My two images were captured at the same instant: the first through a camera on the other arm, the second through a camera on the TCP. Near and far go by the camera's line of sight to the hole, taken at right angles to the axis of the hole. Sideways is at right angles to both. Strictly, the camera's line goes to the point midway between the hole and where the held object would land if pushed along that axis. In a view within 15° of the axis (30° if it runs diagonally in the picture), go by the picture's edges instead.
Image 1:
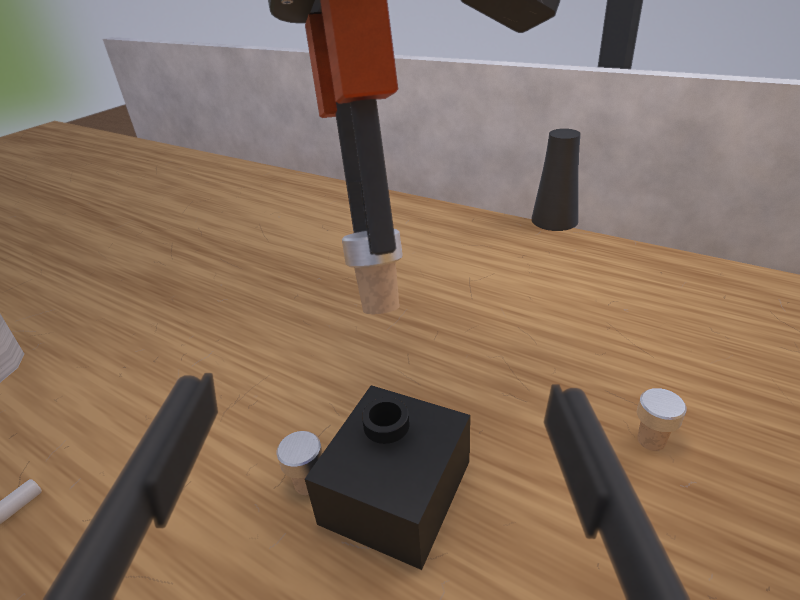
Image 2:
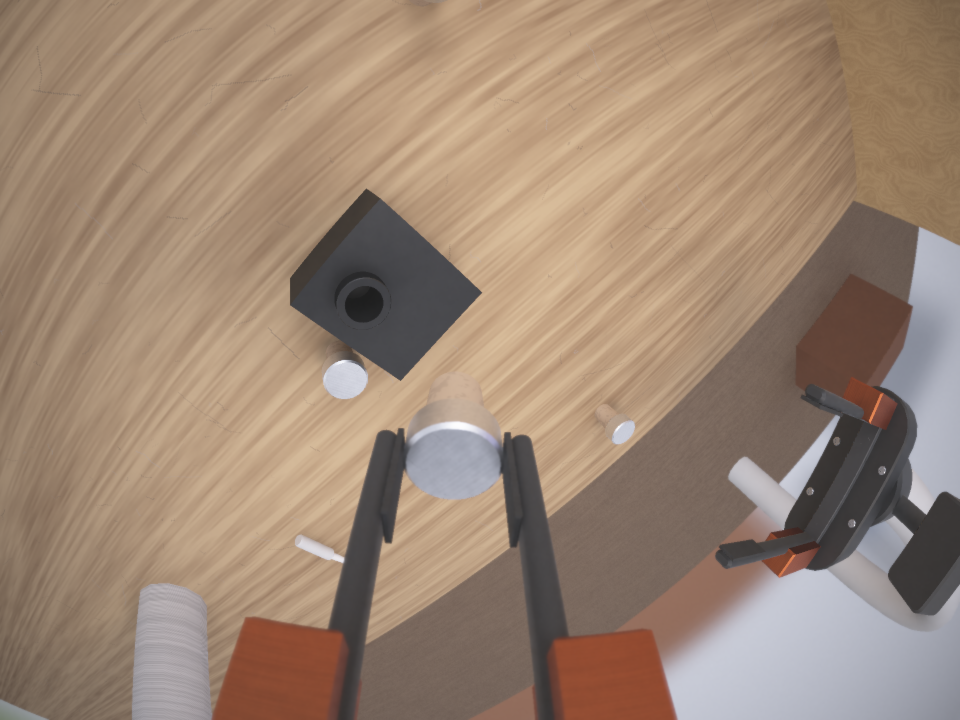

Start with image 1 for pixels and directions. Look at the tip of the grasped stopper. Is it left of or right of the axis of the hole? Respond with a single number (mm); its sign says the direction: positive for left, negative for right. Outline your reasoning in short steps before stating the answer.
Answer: Tip at (381, 308), hole at (385, 413)
Gap along the axis ≈ 82.6 mm
Pushed straight in, it lands at (394, 432)
Its miss has a component of 7.0 px right
Scale that way ≈ 1.83 px/mm
Offset = 7.0 / 1.83 = 3.8 mm
So: -3.8

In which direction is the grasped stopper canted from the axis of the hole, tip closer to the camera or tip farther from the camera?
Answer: Closer

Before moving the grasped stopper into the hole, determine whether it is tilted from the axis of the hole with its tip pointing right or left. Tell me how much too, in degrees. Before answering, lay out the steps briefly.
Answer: Tip at (381, 308)
20 mm back along its center line: (374, 264)
If it were straight, that would be at (377, 270)
The difference has a component of 1.6 px left
At about 2.33 px/mm, that's 1.6 / 2.33 = 0.7 mm
Its tail end leans asin(0.7 / 20) = 2° that way, so its tip points right
So: 2° right

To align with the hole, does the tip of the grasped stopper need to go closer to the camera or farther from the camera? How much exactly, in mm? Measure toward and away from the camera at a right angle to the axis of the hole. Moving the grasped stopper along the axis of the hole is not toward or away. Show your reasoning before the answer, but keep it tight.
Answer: Image 1: tip at (381, 308), hole at (385, 413)
Image 2: tip at (455, 394), hole at (364, 304)
Let g be the gap along the axis, d the offset away from image 1's camera, and s the offset to the right in image 1
s ≈ 3.8 mm
In image 1 it looks 45.6 mm out along the axis: 0.68 g + 0.73 d - 0.01 s = 45.6
In image 2 it looks 36.5 mm out along the axis: 0.4 g - 0.49 d - 0.78 s = 36.5
Solving: g = 81.8 mm, d = -13.7 mm
So: 13.7 mm farther
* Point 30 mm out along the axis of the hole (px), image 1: (380, 374)
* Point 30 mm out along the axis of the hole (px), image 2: (376, 331)
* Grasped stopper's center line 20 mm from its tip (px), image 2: (454, 433)
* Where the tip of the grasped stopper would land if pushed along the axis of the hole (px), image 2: (395, 299)
